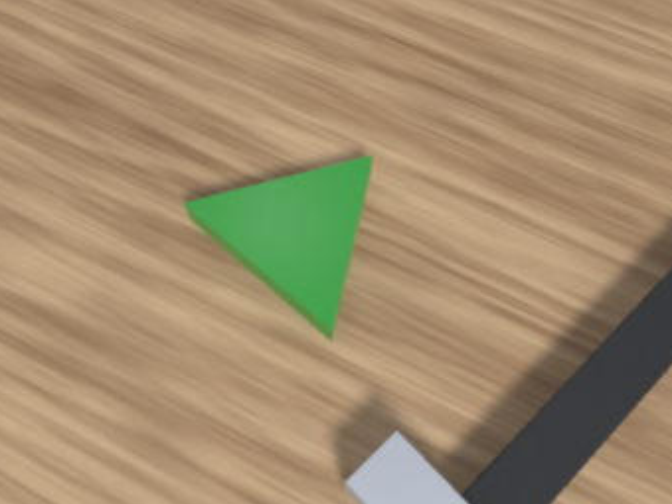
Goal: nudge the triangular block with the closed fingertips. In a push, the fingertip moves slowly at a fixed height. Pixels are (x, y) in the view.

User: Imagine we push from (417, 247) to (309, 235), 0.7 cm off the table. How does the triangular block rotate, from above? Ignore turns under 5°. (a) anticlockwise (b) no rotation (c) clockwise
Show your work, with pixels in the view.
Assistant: In the view, it goes mostly left.
The center of mass is at (297, 234).
The push's line passes through the center of mass.
Pushing left, through the center of mass, slides it with almost no turn.
Answer: b
